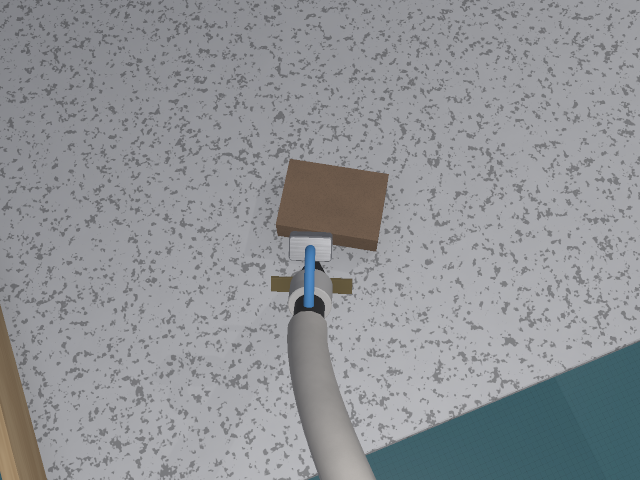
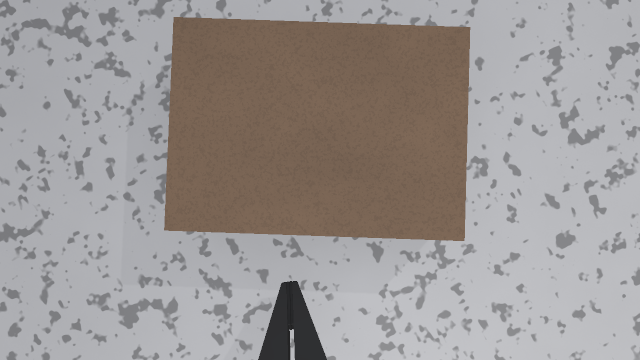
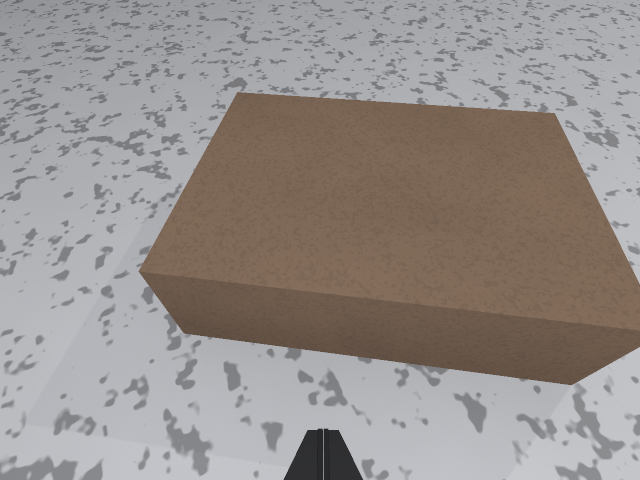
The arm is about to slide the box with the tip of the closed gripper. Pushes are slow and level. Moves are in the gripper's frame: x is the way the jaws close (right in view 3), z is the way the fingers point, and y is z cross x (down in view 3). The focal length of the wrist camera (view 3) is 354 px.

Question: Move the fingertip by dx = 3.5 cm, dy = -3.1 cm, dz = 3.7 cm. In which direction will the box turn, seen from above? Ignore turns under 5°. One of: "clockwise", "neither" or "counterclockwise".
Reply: counterclockwise

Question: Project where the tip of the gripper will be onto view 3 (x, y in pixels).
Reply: (410, 300)
